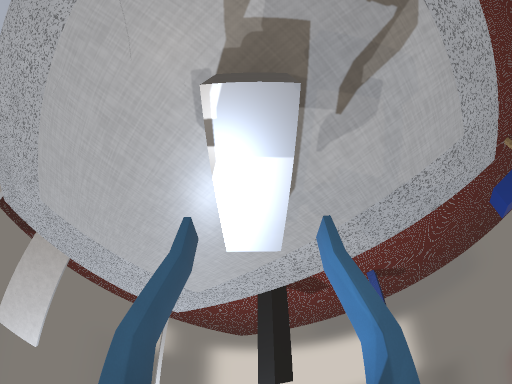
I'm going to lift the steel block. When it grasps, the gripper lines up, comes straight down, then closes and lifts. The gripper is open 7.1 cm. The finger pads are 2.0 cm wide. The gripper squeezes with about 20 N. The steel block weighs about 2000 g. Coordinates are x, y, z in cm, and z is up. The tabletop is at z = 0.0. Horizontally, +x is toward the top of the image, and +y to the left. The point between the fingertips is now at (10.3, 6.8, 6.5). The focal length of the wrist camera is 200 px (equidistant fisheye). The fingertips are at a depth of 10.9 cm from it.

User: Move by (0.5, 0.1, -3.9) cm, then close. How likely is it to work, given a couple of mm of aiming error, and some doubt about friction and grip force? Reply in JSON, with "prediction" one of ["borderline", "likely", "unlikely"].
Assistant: {"prediction": "borderline"}

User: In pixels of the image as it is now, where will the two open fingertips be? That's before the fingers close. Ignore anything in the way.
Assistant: (204, 181) and (306, 179)
